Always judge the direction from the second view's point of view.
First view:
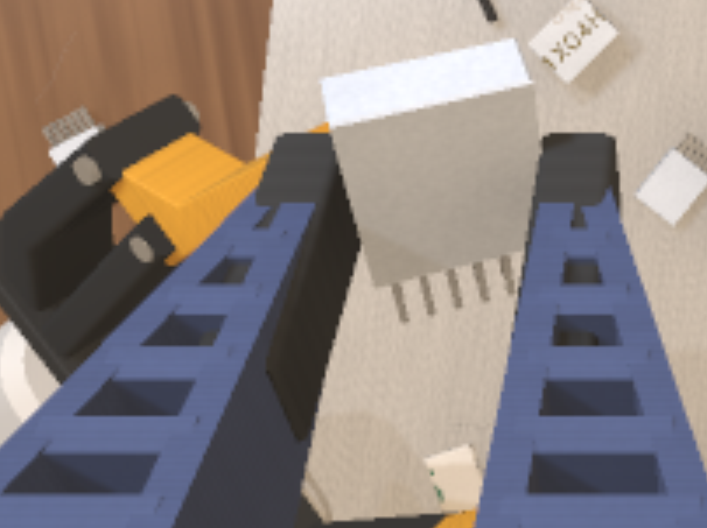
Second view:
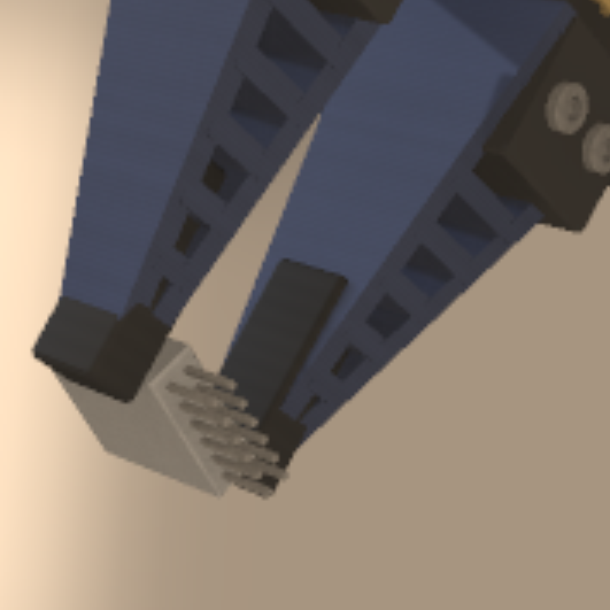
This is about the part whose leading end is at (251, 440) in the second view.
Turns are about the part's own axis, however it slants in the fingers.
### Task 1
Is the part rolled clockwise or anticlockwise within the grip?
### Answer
Clockwise

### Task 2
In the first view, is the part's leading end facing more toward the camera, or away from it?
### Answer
Away
